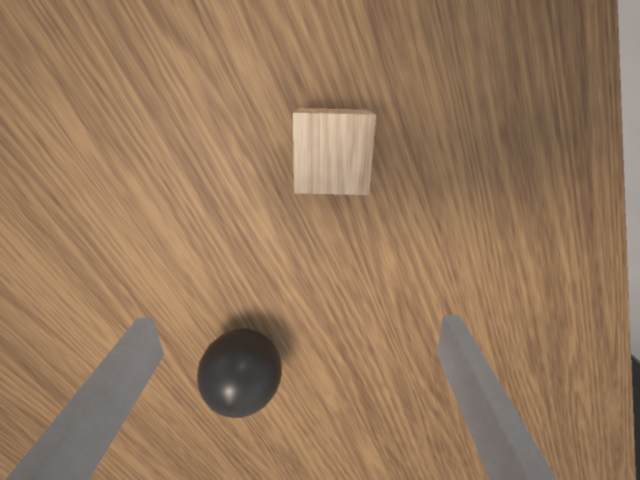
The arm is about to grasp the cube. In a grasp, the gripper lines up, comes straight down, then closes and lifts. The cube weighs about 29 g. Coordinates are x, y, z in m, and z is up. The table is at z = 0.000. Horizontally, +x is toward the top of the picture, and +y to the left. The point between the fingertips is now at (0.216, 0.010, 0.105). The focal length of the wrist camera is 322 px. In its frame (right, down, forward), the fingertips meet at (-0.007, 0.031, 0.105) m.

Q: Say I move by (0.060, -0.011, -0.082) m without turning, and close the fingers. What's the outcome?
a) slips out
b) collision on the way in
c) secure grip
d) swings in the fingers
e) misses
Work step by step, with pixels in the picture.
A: Open fingertips: (235, 120) and (426, 116)
Their height above the table: 0.023 m
Way in: clear.
The fingers overlap it by 0.013 m from their tips.
Width at the pads: 0.036 m
Once gripped, the pads press on it head-on.
Weight: about 29 g
Center of mass: (332, 149), 0.015 m horizontally from the middle of where it's gripped
The pads can hold that.
Answer: c

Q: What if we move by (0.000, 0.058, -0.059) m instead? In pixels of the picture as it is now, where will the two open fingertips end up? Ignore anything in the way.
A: (101, 251) and (282, 248)

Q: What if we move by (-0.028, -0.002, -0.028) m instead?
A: (206, 341) and (411, 339)

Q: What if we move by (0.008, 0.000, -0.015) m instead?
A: (175, 288) and (428, 286)

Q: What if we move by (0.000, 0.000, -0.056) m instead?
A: (213, 255) and (401, 252)

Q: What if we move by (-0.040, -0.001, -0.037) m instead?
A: (216, 346) and (403, 345)

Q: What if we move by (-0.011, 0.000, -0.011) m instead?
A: (180, 337) and (424, 335)

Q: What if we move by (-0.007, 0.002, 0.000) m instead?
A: (158, 349) and (428, 348)

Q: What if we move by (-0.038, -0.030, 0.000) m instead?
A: (260, 414) and (502, 413)
